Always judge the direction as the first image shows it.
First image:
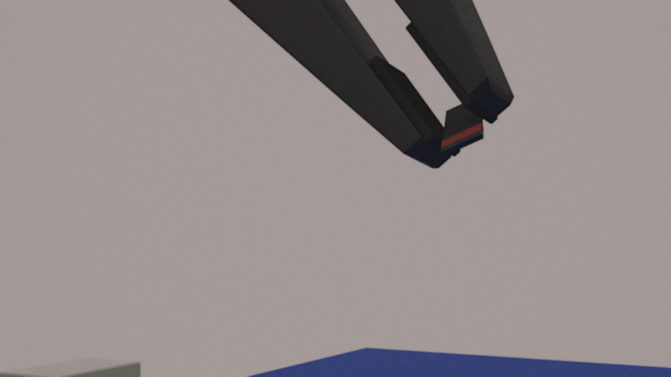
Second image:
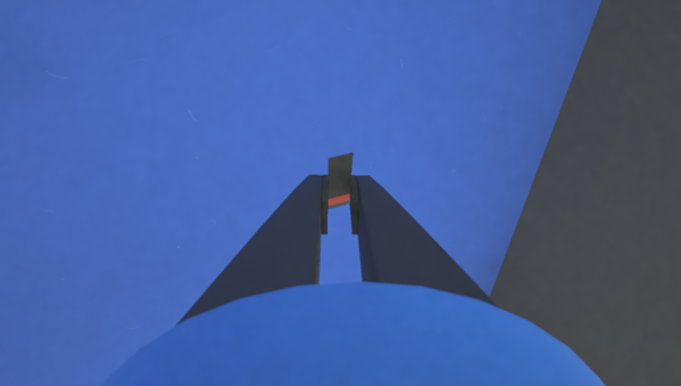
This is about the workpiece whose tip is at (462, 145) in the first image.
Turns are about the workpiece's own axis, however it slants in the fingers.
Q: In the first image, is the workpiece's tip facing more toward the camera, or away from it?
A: toward
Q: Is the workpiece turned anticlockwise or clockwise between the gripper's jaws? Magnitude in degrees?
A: clockwise, 17.3°
